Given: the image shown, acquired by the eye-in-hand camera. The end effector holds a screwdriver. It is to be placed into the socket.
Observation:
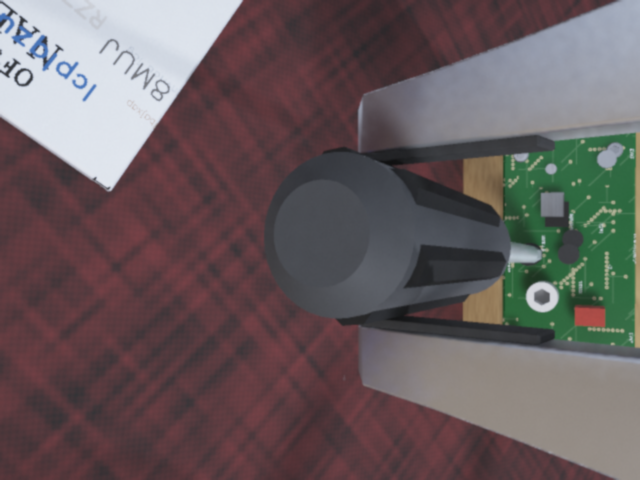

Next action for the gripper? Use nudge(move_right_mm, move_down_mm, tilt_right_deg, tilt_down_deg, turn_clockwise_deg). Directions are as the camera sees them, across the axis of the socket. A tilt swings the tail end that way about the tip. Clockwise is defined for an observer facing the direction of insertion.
nudge(1.6, 12.6, 3, 2, 0)
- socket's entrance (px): (541,297)
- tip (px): (534,254)
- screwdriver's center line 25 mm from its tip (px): (519,253)

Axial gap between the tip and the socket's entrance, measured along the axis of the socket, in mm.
Can't tell exactly when looking along the axis: probably 0 to 18 mm. A side view would help.
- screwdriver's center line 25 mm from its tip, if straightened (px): (524,256)
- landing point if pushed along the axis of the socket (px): (536,254)
